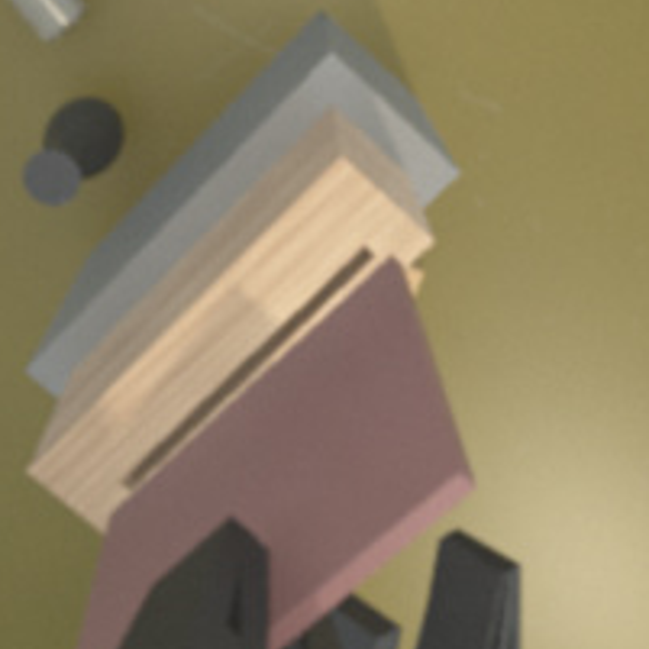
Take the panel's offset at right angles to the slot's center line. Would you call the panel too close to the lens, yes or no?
Yes

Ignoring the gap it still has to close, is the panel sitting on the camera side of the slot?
Yes

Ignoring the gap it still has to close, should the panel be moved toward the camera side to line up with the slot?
No

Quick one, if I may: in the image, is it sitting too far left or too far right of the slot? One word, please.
right
